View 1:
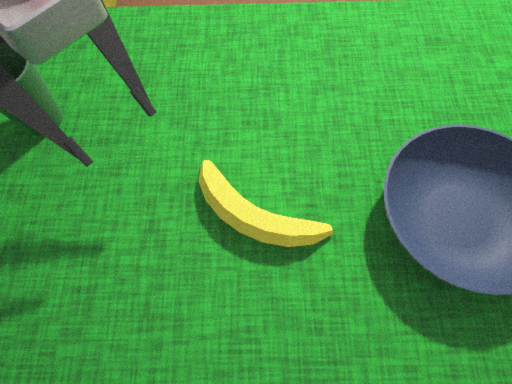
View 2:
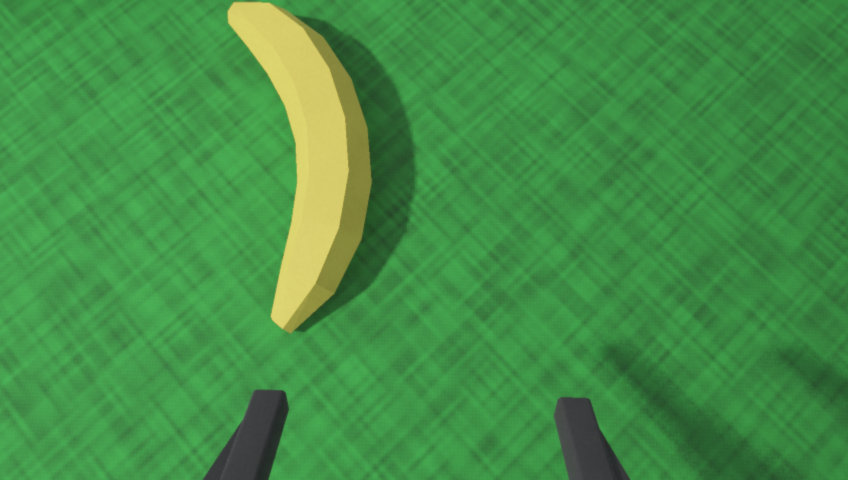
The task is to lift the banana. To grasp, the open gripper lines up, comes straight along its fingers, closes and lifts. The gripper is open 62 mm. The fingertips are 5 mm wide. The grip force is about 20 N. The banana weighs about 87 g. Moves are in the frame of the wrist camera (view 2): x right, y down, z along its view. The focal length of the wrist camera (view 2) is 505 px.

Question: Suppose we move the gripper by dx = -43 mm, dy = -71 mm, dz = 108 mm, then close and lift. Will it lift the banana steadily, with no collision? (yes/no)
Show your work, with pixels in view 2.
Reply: Open fingertips: (257, 164) and (396, 167)
Their height above the table: 15 mm
Way in: clear.
The fingers overlap it by 20 mm from their tips.
Width at the pads: 32 mm
Once gripped, the pads press on it about 10° from head-on.
Weight: about 87 g
Center of mass: (312, 139)
The pads can hold that.
Answer: yes
